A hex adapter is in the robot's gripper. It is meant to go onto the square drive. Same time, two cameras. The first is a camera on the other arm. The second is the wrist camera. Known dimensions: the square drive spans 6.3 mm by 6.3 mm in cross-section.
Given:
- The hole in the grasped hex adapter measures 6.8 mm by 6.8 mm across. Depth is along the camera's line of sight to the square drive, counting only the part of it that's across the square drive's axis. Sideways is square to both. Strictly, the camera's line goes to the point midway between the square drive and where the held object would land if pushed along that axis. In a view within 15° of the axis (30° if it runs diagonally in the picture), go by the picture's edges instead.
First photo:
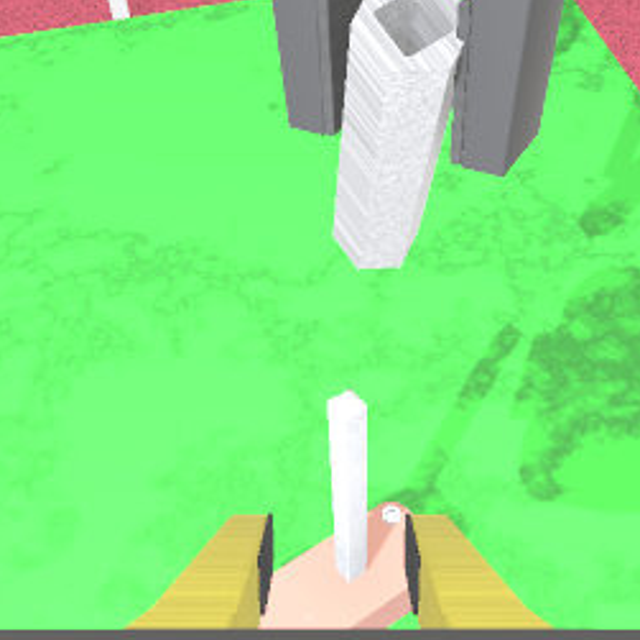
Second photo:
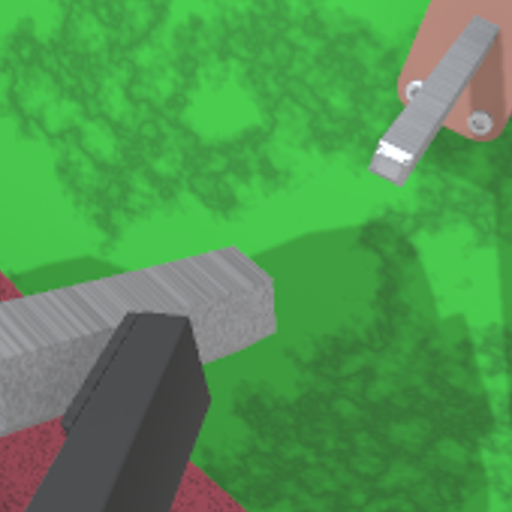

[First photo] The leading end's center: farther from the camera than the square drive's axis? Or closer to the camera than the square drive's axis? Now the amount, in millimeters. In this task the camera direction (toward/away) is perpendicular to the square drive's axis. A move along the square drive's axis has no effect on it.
4.4 mm closer
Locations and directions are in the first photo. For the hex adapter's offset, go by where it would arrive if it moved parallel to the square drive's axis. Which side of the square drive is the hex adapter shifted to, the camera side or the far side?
The camera side, 4.4 mm.
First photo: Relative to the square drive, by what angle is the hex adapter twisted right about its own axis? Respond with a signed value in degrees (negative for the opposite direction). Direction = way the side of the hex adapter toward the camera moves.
-1
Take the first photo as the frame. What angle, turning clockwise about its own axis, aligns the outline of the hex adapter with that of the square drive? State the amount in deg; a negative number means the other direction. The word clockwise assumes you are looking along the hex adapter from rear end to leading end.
-1
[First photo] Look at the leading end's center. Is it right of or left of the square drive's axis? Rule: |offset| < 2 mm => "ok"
Right
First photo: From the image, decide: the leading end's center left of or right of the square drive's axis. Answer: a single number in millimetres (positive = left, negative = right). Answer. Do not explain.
-5.3
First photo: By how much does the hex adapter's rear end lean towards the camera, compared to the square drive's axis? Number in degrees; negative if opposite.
21
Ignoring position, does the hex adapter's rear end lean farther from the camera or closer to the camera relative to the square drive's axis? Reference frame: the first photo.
Closer
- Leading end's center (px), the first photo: [375, 234]
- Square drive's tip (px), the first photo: [347, 400]
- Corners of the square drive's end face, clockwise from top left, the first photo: [330, 398], [349, 386], [364, 401], [344, 413]
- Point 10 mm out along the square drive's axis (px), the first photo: [346, 367]
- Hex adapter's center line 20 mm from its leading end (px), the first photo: [389, 157]
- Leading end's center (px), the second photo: [238, 298]
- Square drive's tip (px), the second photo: [388, 167]
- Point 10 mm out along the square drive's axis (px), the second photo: [370, 193]
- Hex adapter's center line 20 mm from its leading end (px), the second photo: [130, 331]
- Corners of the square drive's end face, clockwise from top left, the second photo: [379, 147], [408, 161], [398, 186], [369, 172]
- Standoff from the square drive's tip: 45.6 mm
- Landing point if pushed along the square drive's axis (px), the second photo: [348, 156]
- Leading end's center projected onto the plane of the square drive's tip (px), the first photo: [372, 416]
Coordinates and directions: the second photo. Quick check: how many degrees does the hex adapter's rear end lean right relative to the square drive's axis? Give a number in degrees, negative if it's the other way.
-21
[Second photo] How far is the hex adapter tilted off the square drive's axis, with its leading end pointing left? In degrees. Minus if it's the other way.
-21
